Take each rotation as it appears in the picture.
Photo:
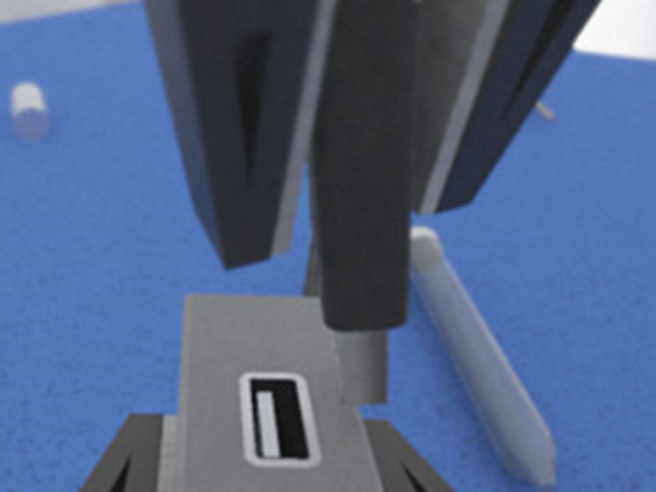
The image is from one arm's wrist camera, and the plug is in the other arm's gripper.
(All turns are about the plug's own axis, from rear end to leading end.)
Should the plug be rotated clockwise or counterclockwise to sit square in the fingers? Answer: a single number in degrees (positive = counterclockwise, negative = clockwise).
+23.2

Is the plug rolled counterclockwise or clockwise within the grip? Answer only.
Clockwise
